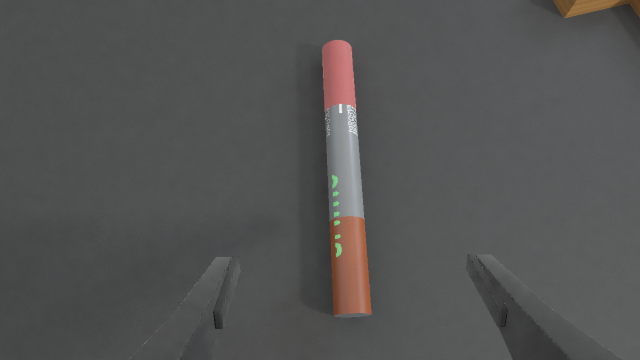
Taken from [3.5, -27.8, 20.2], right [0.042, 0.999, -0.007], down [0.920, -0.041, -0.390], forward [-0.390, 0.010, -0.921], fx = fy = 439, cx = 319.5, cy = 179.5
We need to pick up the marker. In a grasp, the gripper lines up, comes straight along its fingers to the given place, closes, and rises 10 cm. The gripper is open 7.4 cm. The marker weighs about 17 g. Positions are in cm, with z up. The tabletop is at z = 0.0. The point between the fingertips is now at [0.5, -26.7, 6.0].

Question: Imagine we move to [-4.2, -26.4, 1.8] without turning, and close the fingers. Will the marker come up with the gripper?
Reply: No.

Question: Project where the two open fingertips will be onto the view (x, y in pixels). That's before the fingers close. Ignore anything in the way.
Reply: [265, 181] and [427, 179]

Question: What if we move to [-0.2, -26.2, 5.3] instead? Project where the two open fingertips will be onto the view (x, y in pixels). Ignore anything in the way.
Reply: [259, 248] and [473, 246]
